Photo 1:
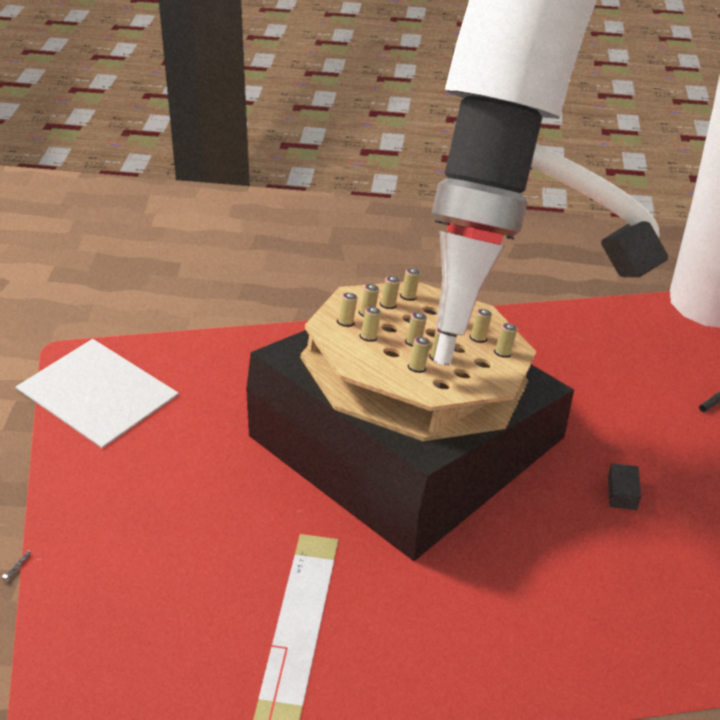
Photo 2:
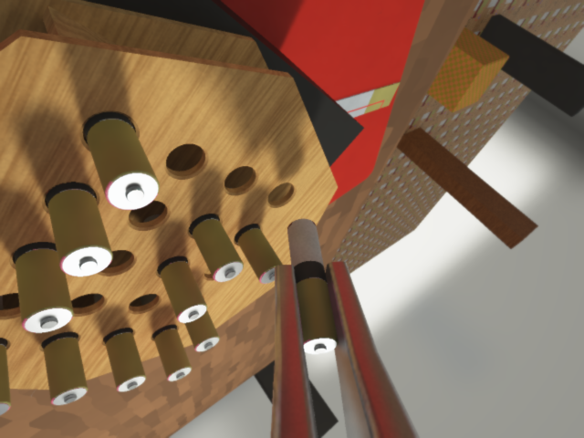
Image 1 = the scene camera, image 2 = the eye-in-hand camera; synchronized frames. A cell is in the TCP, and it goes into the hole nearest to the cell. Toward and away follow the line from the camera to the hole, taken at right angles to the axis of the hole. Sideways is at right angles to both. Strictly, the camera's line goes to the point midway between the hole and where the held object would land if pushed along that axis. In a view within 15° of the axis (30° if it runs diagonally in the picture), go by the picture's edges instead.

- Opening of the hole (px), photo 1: (442, 383)
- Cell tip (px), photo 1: (442, 363)
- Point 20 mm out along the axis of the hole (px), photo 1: (448, 357)
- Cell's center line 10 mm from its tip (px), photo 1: (445, 348)
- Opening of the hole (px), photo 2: (282, 195)
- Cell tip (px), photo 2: (301, 227)
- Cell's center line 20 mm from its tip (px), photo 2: (308, 274)
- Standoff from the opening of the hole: 15 mm
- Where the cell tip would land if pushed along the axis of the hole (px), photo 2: (281, 200)
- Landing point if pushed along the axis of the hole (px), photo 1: (437, 383)
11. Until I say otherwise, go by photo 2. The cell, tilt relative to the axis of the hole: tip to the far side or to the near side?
Far side
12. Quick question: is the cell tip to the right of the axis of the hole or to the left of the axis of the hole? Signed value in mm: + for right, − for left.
-1
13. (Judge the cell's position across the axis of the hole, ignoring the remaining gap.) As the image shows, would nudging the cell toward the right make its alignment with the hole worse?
No
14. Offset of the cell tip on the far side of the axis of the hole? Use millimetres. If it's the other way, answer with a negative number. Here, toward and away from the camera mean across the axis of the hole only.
3
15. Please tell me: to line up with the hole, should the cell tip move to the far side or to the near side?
Near side
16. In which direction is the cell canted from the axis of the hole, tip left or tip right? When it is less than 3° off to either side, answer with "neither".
Right
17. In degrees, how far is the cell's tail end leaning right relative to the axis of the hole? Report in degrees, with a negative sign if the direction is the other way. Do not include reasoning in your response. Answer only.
-20.1
